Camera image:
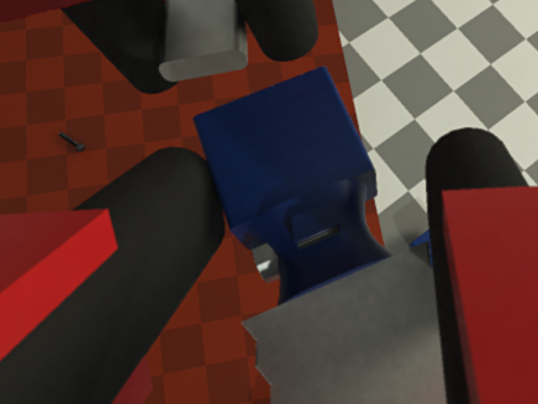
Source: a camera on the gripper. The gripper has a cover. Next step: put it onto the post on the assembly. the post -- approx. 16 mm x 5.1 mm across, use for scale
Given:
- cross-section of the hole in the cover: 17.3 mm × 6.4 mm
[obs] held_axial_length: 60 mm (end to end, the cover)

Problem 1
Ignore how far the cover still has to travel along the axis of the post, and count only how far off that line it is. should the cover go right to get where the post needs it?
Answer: no

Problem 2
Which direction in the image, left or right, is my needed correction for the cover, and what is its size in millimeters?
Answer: Left, 10.7 mm

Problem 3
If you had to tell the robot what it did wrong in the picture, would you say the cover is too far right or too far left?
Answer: I'd say it's too far right.

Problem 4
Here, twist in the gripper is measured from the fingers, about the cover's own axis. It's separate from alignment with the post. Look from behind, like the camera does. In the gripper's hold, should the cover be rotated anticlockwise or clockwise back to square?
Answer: It should be rotated anticlockwise by 4 degrees.

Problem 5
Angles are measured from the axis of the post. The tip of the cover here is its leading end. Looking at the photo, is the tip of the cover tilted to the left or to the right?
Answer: To the left.

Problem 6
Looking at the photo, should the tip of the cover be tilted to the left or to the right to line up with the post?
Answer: To the right.

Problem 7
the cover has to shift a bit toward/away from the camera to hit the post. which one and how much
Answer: away, 4.1 mm

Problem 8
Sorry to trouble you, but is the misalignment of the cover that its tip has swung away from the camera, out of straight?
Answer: No
